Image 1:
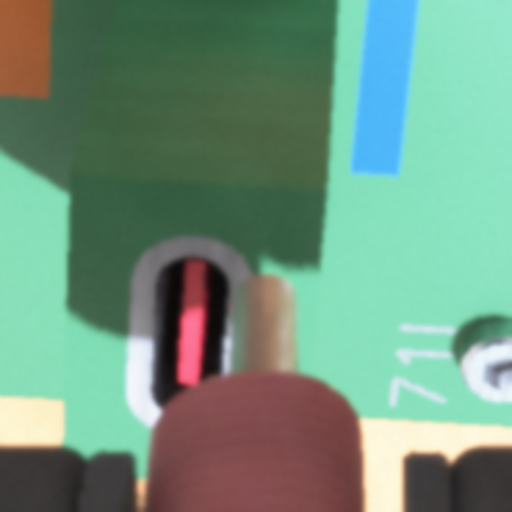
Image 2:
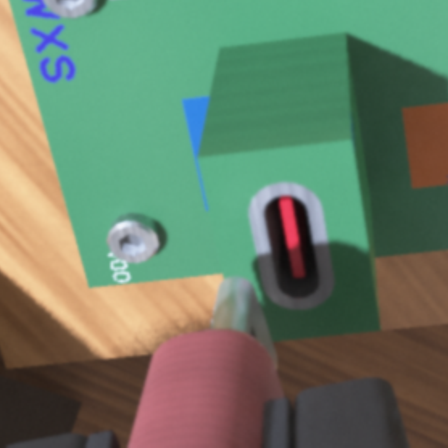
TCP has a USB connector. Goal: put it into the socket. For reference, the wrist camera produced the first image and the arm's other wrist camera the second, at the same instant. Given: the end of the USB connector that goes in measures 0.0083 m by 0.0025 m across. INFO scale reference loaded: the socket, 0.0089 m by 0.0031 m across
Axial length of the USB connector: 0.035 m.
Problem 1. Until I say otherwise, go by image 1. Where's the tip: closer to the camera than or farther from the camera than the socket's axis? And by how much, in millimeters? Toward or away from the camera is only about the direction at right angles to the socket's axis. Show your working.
Image 1: tip at [266, 351], socket at [189, 338]
Image 2: tip at [248, 322], socket at [292, 247]
Let g be the gap along the axis, d the offset away from image 1's camera, and s the offset to the right in image 1
s ≈ 3.2 mm
In image 1 it looks 0.1 mm out along the axis: 0.73 g + 0.68 d - 0.02 s = 0.1
In image 2 it looks 4.7 mm out along the axis: 0.66 g - 0.74 d + 0.1 s = 4.7
Solving: g = 3.1 mm, d = -3.1 mm
Answer: Closer, 3.1 mm
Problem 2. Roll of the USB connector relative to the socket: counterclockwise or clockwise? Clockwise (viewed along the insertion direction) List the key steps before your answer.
Across its tip, its midline runs from [235, 352] to [298, 349]
Matched to the socket, that would run from [235, 350] to [298, 351]
So it's rolled about 6° counterclockwise
Answer: Counterclockwise
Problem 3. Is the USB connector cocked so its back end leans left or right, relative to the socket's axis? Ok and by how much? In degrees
Right, 3°
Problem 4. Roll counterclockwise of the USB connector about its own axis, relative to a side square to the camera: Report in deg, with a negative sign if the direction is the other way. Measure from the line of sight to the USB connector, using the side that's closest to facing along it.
3
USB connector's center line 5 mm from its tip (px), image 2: [238, 387]
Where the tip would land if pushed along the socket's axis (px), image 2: [251, 286]
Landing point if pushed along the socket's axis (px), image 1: [272, 287]
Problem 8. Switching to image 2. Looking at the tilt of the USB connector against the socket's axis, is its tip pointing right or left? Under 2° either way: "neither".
Right
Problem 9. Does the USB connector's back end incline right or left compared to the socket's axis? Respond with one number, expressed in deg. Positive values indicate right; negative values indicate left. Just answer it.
-3
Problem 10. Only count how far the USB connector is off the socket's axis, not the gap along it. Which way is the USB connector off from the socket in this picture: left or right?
left
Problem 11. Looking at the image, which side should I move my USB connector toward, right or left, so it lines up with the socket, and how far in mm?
Right, 2.6 mm
